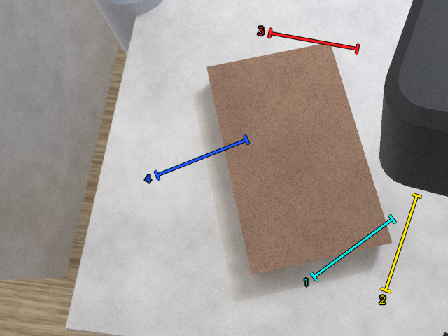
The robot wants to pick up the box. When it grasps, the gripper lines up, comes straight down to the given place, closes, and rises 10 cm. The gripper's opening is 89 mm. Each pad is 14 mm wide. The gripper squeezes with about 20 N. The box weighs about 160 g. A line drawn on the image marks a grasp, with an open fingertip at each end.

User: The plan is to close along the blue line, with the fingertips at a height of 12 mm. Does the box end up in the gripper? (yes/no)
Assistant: no
